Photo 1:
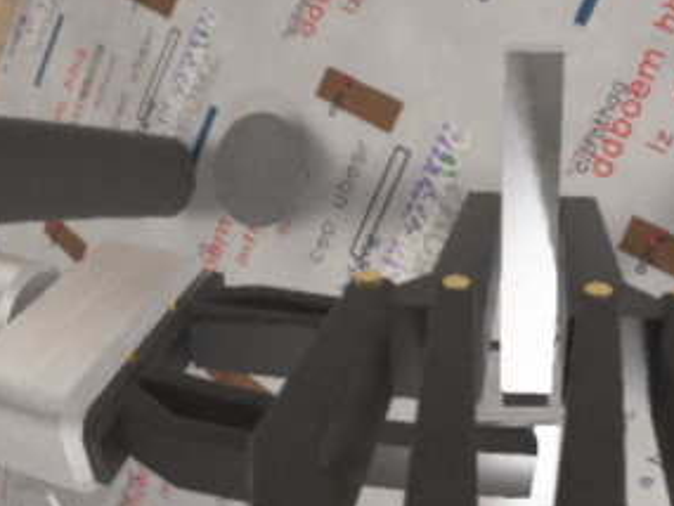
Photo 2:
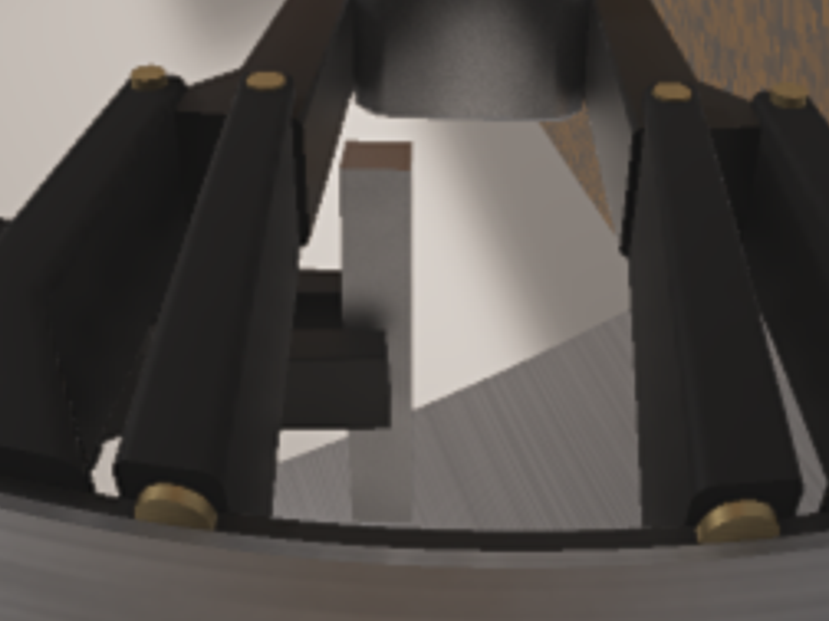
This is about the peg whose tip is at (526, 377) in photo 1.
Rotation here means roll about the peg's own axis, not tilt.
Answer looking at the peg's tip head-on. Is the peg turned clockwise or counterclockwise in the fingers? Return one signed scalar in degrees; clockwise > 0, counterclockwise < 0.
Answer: 0
